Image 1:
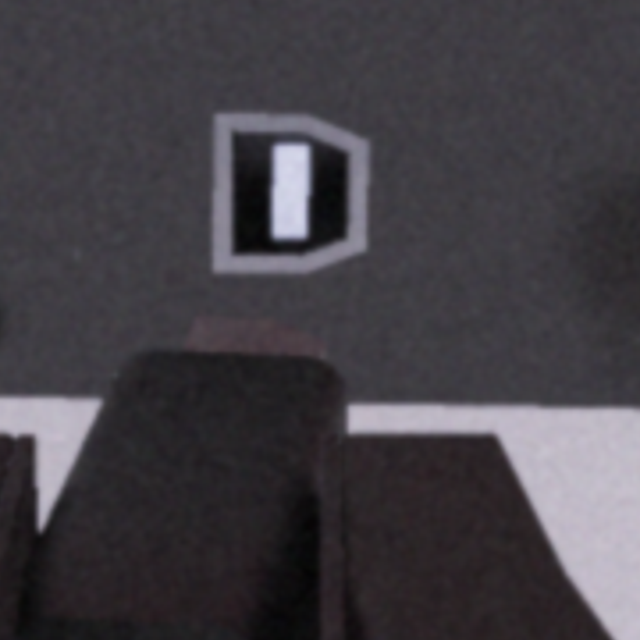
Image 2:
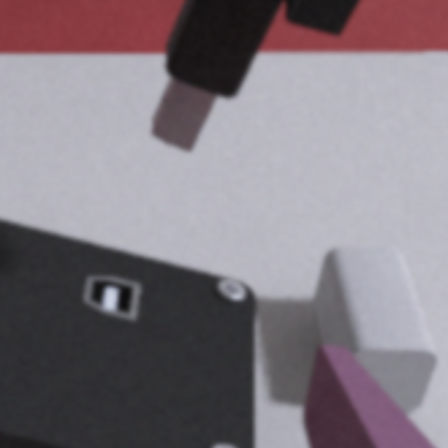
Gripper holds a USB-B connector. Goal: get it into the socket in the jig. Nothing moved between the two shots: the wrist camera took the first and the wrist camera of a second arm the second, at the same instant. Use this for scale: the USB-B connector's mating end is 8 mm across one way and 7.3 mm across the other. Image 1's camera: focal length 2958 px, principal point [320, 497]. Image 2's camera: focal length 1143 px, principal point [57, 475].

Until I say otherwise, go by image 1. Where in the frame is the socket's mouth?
[290, 194]
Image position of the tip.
[262, 382]
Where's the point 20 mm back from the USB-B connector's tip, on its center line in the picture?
[211, 528]
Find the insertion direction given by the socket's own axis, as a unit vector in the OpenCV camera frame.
[0.00, -0.37, 0.93]
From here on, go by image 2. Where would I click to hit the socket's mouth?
[111, 295]
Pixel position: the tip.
[170, 134]
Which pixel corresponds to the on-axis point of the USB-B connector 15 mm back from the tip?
[207, 54]
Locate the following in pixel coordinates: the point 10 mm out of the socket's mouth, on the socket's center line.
[125, 253]
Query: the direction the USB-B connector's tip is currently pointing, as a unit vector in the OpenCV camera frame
[-0.32, 0.65, 0.69]
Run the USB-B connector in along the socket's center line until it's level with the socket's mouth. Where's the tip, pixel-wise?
[118, 293]
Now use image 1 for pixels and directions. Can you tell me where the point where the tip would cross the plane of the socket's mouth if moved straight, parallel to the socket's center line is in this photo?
[271, 209]
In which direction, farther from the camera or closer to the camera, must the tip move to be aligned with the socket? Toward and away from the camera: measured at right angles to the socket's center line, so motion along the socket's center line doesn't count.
Closer
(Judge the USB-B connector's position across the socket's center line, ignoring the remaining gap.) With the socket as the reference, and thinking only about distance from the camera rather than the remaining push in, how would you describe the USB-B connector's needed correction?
Closer to the camera
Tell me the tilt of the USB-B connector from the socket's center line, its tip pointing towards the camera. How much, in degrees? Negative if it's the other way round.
+2.6
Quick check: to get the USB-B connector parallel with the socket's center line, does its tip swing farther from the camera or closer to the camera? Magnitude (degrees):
2.6° farther
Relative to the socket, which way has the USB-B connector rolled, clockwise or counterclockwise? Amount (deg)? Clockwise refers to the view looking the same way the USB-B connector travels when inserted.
1.1° counterclockwise
